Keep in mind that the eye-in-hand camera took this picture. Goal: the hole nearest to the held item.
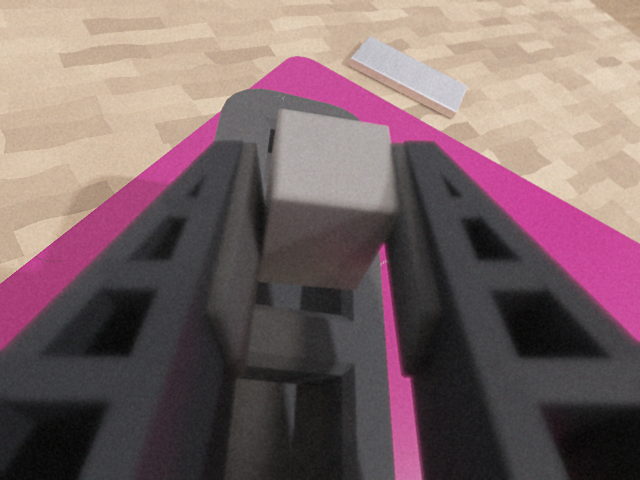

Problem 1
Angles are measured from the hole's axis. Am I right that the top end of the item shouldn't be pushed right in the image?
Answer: No

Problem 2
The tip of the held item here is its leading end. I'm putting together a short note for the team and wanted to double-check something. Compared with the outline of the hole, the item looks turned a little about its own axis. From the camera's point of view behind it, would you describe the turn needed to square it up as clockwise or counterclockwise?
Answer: Clockwise

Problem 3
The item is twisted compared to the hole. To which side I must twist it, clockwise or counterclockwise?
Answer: Clockwise
